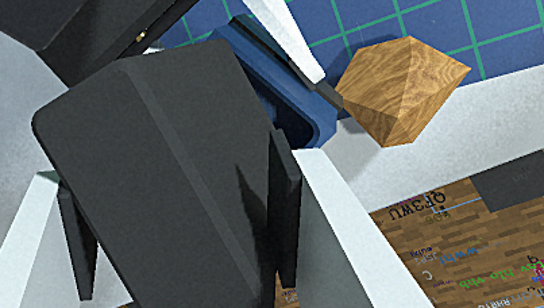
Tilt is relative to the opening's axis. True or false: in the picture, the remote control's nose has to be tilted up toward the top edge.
True

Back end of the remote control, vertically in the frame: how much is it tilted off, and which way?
4°, up

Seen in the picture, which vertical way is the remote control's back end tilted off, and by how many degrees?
Up, 4°

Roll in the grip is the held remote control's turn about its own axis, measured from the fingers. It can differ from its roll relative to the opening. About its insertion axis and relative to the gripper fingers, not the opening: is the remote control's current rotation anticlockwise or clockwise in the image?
anticlockwise

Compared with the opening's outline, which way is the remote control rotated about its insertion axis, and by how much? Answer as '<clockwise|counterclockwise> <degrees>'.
clockwise 20

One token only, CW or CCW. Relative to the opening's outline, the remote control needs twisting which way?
CCW

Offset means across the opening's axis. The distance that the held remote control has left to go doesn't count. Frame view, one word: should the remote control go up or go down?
down

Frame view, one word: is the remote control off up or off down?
up

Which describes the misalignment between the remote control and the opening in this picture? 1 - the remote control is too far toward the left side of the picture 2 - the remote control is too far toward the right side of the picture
1

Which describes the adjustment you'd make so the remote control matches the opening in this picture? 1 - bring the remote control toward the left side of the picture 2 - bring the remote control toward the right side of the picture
2

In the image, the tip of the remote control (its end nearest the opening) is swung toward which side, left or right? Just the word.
left

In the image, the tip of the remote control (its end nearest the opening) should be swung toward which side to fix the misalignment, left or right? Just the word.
right

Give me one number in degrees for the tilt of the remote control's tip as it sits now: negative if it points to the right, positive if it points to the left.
+4°
